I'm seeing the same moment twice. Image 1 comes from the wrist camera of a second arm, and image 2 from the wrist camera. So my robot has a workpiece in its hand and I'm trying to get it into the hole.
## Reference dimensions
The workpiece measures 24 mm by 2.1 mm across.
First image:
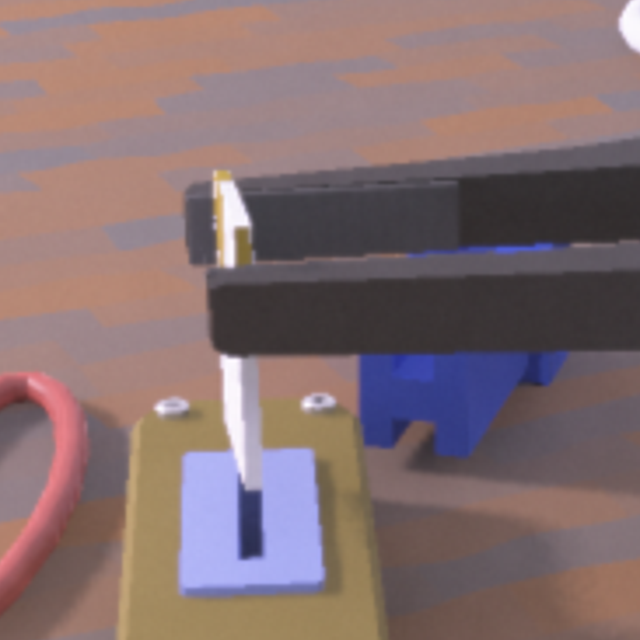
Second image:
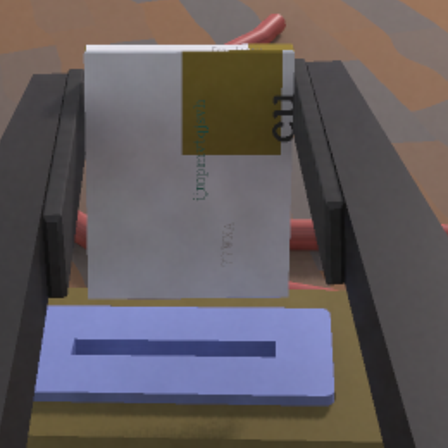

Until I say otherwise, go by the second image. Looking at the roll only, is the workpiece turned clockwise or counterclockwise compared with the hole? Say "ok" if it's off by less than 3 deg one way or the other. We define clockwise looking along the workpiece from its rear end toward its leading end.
Counterclockwise

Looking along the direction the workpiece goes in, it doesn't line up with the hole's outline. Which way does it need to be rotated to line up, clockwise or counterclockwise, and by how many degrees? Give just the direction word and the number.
clockwise 5.5

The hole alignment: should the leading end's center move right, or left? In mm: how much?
2.1 mm left

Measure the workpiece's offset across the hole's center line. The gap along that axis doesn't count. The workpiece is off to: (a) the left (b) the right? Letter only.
b

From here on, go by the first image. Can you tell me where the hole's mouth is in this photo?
[250, 514]

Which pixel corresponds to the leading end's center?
[243, 454]

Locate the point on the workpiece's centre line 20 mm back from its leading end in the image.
[236, 296]

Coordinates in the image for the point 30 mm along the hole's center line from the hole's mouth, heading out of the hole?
[238, 282]

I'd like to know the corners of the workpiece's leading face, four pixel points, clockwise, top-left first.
[225, 420], [242, 419], [263, 490], [245, 491]

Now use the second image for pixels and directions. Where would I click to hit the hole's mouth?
[173, 347]

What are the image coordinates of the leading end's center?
[188, 294]

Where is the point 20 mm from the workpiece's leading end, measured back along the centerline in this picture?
[188, 143]

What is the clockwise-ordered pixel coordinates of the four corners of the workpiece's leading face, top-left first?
[89, 289], [286, 288], [288, 298], [88, 300]

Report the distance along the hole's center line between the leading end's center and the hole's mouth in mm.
7.2 mm

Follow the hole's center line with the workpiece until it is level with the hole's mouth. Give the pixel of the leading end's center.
[190, 346]

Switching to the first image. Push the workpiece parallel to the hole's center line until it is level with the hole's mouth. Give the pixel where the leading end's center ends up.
[246, 507]

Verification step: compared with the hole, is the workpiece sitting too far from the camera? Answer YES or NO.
YES
